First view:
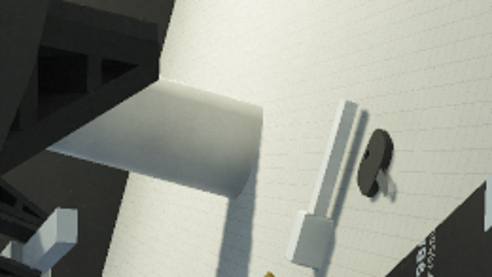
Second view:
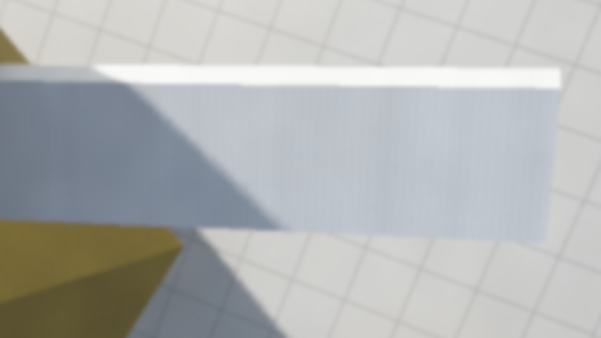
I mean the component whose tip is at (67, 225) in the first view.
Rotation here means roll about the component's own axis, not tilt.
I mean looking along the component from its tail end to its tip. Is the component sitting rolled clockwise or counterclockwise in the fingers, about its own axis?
Clockwise
